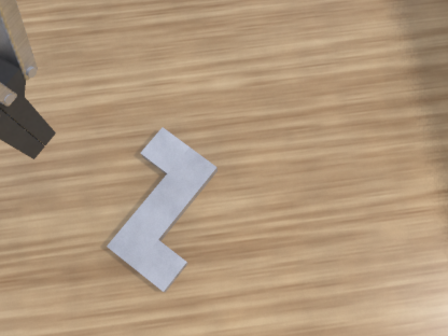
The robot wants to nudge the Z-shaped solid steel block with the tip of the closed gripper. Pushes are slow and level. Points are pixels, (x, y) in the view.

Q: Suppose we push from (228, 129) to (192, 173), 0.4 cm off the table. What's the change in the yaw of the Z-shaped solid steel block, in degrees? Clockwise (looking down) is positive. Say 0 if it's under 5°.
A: 0
